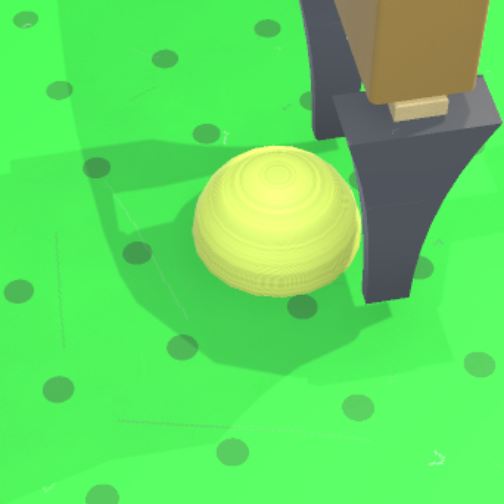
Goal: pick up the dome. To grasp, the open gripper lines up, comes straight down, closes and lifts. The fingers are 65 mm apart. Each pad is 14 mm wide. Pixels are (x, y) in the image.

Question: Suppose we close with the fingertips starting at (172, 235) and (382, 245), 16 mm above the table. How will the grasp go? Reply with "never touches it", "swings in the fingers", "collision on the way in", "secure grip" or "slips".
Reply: slips
